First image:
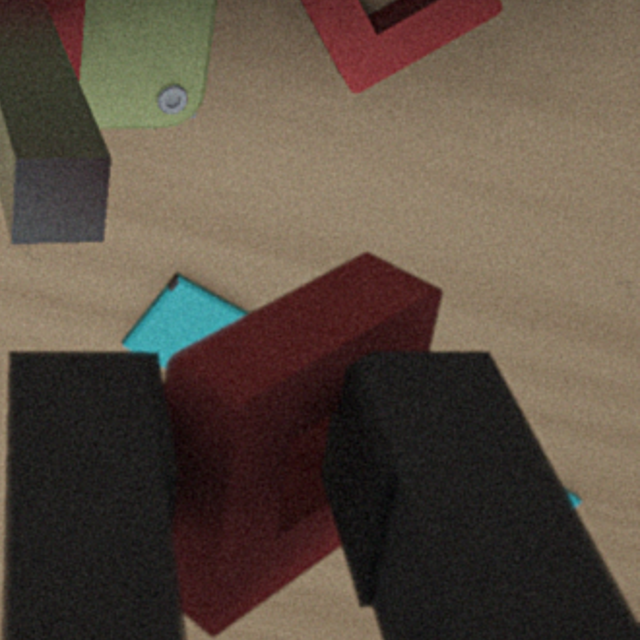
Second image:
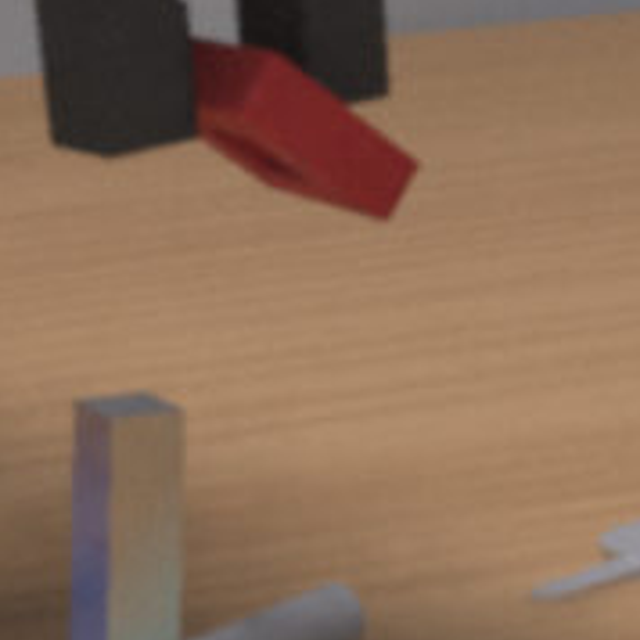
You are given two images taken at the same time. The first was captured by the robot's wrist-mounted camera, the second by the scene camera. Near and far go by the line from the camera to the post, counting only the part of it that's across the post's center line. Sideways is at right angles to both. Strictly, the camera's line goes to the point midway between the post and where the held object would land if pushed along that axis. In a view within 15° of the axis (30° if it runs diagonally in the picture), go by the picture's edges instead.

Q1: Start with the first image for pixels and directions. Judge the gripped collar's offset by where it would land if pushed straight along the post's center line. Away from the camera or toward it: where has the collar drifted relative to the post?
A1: Away from it
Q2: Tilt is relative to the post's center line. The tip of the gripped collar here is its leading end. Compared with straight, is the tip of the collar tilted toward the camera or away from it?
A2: The tip is tilted 14° toward the camera.
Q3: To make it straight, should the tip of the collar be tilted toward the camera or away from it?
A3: The tip should be tilted 14° away from the camera.
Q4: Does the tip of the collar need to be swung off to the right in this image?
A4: Yes.
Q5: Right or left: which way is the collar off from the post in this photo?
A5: It's off to the right.
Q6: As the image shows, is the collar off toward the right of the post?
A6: Yes
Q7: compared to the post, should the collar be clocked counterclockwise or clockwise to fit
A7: clockwise
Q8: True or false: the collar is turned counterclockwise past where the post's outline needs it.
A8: True
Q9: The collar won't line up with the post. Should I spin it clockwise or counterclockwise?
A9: Spin it 3° clockwise.
